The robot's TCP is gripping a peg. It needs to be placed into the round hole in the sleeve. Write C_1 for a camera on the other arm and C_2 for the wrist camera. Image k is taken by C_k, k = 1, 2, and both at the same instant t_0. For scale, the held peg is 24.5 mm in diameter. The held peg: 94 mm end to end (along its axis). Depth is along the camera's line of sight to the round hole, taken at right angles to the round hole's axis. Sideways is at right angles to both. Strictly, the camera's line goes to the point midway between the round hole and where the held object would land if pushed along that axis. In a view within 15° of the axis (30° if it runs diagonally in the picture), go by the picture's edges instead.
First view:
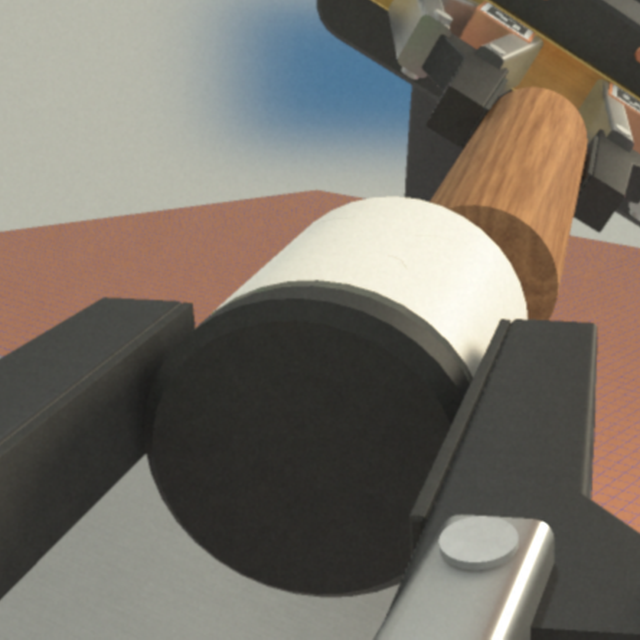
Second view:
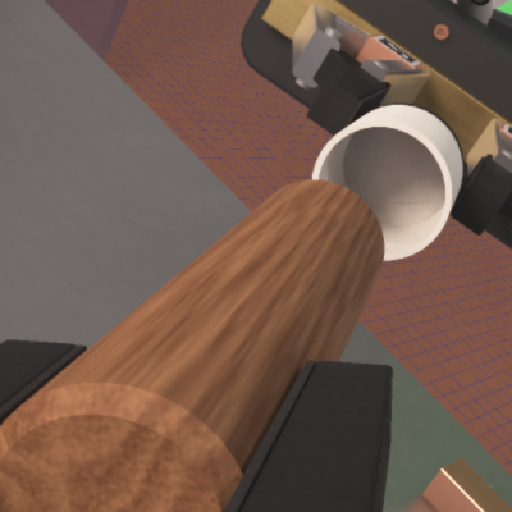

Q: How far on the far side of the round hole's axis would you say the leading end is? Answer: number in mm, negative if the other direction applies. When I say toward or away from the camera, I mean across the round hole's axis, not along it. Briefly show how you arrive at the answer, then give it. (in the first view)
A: The first view: leading end at [474, 288], round hole at [400, 319]
The second view: leading end at [319, 243], round hole at [381, 191]
Let g be the gap along the axis, d the offset away from the first view's camera, and s the offset to the right in the first view
s ≈ 6.3 mm
In the first view it looks 9.4 mm out along the axis: 0.45 g - 0.89 d + 0.05 s = 9.4
In the second view it looks 14.5 mm out along the axis: 0.26 g + 0.8 d + 0.55 s = 14.5
Solving: g = 28.9 mm, d = 4.4 mm
Answer: +4.4
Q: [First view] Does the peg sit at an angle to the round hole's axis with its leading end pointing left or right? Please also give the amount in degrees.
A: right, 2 degrees
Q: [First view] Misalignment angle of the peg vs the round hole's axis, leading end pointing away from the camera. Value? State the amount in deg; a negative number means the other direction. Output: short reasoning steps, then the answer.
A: Leading end at [474, 288]
50 mm back along its center line: [513, 191]
If it were straight, that would be at [520, 196]
The difference has a component of 1.0 px towards the camera
At about 4.92 px/mm, that's 1.0 / 4.92 = 0.2 mm
Its back end leans asin(0.2 / 50) = 0° that way
Answer: 0
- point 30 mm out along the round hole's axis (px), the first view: [451, 240]
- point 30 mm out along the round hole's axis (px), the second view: [353, 225]
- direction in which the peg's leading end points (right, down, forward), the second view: [0.06, -0.32, 0.94]
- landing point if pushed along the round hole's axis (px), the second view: [351, 208]
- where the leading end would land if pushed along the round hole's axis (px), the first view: [431, 373]
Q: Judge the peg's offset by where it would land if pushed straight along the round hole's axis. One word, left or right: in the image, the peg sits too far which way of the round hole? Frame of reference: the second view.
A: left
